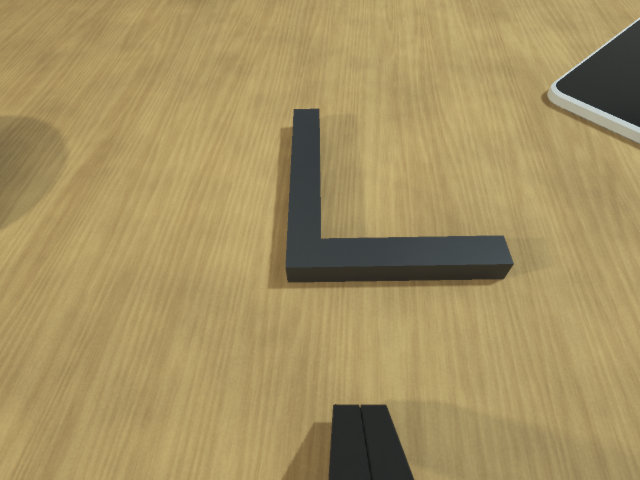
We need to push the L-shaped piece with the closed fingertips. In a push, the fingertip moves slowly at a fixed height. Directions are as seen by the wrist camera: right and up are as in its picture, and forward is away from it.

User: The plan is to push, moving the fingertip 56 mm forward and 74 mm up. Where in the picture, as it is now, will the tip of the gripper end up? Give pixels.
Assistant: (348, 206)

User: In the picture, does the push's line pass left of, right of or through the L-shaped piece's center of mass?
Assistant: Through it

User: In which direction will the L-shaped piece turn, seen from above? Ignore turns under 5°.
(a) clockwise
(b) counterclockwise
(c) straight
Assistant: c

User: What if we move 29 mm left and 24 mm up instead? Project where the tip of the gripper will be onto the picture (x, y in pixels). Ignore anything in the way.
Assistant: (268, 349)

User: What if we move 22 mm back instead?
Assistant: (368, 460)

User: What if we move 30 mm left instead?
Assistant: (265, 422)
